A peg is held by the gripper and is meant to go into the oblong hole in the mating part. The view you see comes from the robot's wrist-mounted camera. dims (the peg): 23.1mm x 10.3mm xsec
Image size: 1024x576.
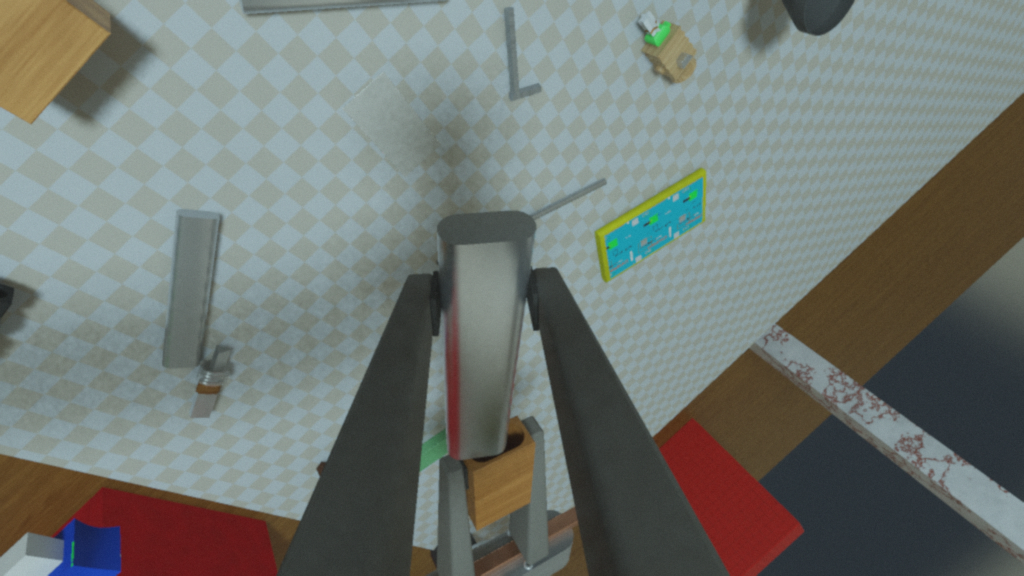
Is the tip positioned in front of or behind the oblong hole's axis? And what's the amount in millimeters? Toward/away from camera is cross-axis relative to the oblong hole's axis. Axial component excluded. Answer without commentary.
In front, 3.7 mm

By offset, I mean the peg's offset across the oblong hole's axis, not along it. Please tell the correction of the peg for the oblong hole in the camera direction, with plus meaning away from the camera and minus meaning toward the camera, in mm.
+3.7 mm

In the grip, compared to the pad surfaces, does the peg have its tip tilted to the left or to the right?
Left

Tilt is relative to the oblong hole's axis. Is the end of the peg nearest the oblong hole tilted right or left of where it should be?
left

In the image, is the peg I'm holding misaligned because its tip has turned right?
No

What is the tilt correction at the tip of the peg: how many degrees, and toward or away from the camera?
7° toward the camera

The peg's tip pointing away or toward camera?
away

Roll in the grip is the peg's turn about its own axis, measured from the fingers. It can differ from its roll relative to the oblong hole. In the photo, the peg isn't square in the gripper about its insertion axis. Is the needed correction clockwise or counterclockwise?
Clockwise

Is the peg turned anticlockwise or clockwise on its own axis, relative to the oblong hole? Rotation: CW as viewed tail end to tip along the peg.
Clockwise

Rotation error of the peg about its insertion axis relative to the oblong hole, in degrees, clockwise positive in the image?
+19
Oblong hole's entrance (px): (496, 442)
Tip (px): (476, 444)
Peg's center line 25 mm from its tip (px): (478, 414)
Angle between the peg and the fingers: 67°
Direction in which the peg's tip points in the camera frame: [-0.07, 0.65, 0.76]
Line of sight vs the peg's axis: 25°
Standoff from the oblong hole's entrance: 4.8 mm
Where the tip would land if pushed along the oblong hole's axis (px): (477, 451)
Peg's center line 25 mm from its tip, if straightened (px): (475, 407)
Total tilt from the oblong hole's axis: 7°
